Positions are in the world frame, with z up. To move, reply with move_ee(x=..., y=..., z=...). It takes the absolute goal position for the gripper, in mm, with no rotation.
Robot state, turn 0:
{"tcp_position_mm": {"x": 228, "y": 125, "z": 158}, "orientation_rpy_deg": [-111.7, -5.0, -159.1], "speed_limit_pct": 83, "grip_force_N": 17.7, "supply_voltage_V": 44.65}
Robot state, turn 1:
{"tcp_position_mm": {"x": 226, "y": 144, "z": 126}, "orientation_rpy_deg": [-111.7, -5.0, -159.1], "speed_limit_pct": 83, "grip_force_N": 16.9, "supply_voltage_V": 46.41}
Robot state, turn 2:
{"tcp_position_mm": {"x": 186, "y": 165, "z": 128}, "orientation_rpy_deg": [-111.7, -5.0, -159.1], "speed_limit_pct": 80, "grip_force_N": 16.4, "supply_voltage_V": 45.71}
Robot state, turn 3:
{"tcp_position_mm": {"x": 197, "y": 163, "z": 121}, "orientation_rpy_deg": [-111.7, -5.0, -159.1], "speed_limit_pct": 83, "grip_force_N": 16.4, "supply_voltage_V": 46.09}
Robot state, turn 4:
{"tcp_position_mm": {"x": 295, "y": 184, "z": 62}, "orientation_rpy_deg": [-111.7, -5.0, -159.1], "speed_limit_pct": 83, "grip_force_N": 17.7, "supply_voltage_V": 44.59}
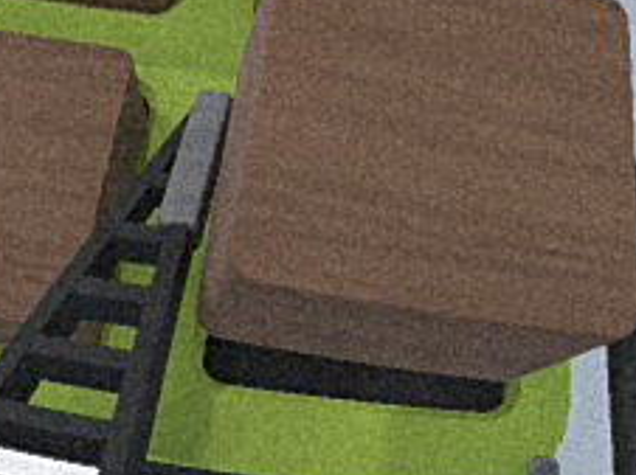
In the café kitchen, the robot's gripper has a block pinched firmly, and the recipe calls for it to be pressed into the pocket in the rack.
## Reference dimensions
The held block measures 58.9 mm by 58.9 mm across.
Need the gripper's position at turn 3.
{"x": 197, "y": 163, "z": 121}

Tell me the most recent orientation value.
[-111.7, -5.0, -159.1]

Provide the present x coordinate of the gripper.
295 mm
